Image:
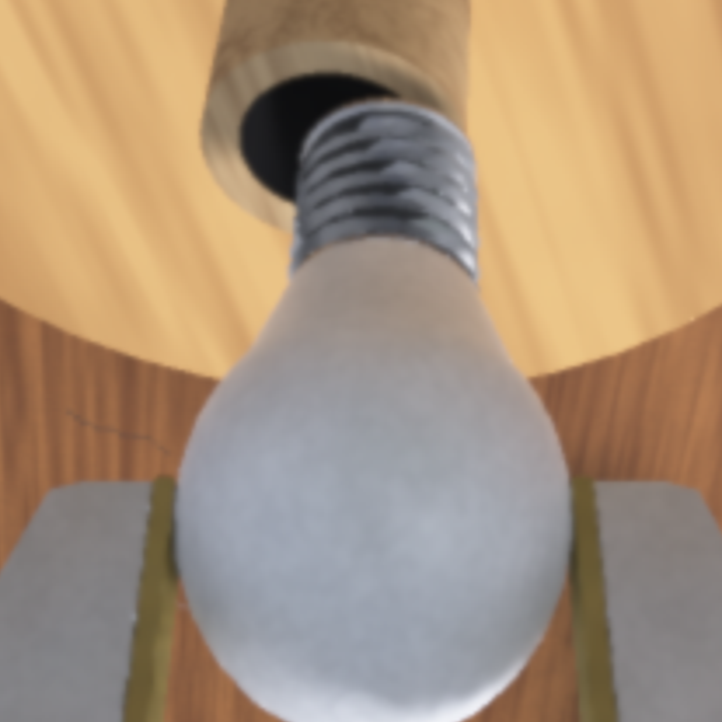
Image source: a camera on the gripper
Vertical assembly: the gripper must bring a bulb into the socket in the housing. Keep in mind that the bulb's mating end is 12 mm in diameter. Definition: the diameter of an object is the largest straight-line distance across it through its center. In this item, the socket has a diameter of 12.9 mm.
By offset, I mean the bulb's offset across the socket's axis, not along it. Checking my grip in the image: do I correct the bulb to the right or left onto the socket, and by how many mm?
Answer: Left, 3.8 mm
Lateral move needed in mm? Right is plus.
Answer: -3.8 mm
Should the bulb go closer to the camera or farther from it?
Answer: Farther
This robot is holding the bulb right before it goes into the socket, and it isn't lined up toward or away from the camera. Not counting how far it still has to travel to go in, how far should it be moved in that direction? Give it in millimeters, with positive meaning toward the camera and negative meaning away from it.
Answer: -1.1 mm
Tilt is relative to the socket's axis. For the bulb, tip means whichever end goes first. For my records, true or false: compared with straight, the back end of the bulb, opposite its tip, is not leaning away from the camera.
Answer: False
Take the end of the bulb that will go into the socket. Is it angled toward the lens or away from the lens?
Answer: Toward the lens
